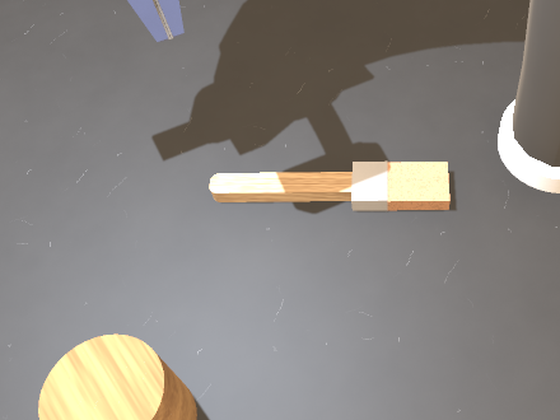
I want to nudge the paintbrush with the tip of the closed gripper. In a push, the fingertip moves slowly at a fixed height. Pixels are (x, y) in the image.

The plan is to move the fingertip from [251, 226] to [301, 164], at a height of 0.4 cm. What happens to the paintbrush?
It slides, and turns clockwise by about 30° (seen from above).
